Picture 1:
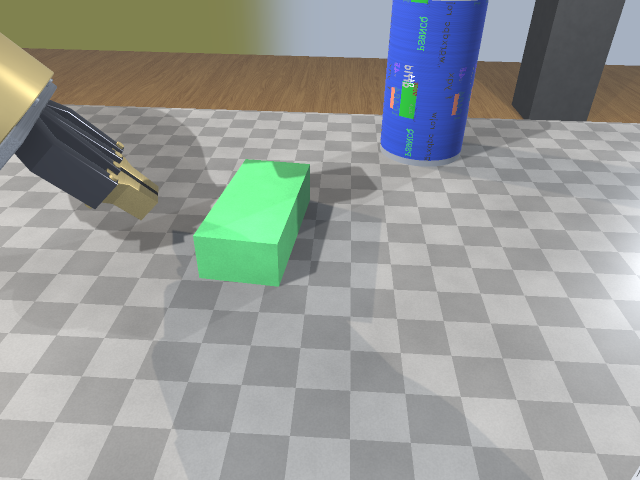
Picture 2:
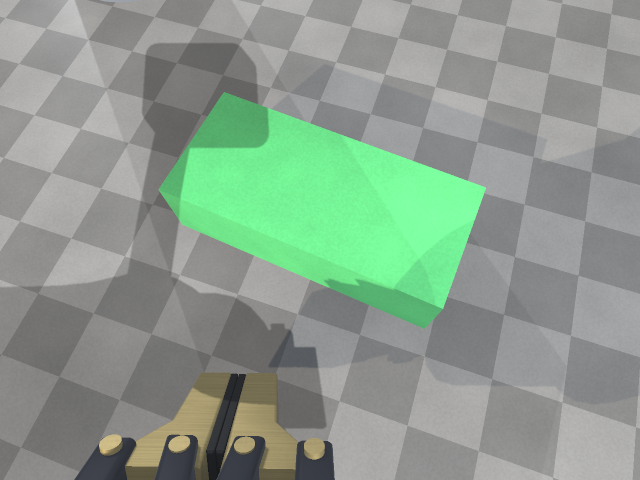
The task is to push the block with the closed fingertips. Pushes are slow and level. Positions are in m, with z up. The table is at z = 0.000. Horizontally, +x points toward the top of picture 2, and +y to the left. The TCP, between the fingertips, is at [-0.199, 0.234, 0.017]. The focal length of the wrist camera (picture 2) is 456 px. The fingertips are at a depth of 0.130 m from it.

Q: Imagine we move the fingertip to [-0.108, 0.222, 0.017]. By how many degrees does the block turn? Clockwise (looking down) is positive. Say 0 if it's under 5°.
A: 43

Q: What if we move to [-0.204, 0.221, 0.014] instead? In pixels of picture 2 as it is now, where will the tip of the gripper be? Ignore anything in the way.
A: [285, 416]

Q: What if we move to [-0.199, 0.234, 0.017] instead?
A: [238, 395]
